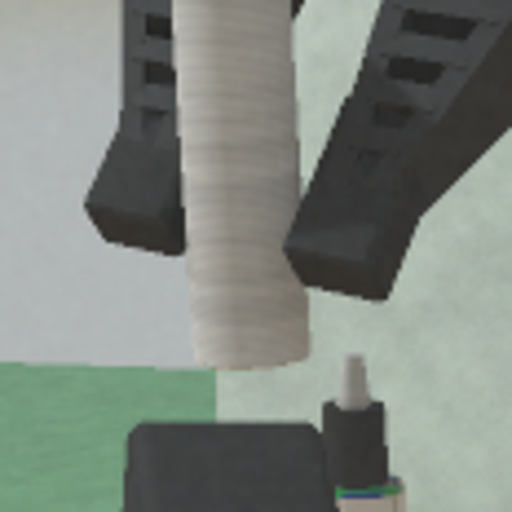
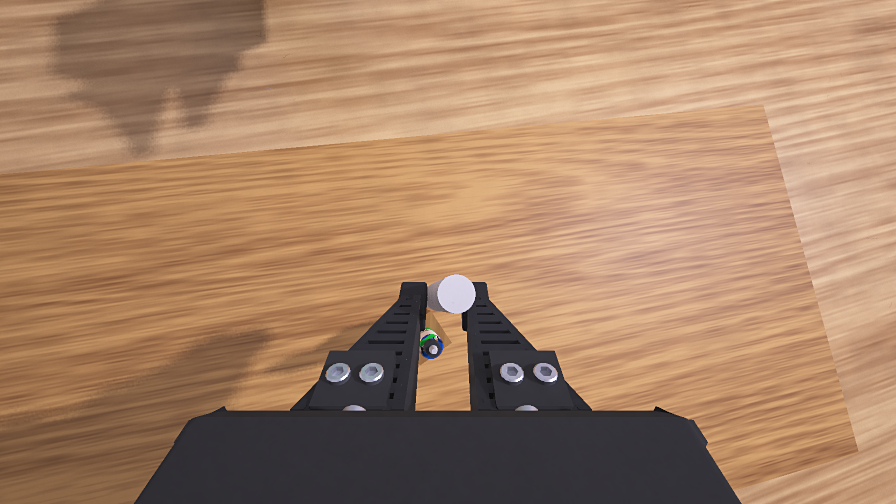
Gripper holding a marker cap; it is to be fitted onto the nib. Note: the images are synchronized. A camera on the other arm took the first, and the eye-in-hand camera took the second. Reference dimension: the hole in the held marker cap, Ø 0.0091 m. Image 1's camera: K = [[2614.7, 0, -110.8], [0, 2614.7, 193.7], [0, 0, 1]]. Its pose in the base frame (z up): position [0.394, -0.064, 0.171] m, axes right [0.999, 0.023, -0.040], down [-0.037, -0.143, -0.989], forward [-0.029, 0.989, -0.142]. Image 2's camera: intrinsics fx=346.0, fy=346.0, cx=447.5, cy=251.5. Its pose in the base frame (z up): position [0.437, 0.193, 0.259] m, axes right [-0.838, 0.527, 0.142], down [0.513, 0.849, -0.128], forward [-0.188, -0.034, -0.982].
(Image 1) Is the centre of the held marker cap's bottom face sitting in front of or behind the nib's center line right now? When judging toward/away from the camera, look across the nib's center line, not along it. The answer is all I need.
In front
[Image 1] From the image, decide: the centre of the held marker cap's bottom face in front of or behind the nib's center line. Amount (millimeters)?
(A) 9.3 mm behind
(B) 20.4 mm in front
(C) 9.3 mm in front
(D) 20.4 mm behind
B
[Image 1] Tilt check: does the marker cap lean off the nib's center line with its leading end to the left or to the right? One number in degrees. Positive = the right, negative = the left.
2
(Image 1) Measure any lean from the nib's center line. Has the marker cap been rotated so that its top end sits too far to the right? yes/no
no
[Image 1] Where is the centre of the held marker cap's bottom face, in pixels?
(252, 357)
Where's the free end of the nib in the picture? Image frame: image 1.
(352, 353)
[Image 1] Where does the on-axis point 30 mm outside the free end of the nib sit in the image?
(348, 82)
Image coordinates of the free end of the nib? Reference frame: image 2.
(434, 351)
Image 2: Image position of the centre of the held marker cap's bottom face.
(438, 296)
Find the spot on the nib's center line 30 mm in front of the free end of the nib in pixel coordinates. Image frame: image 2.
(443, 365)
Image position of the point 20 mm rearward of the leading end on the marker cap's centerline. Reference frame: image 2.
(446, 295)
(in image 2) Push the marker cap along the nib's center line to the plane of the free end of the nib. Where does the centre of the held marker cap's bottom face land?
(437, 296)
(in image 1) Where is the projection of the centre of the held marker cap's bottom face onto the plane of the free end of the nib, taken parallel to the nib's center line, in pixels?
(253, 395)
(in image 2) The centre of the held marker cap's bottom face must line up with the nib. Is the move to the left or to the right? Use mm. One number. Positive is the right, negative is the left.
-1.1
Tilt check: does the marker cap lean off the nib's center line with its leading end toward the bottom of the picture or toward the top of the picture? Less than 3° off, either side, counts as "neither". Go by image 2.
neither
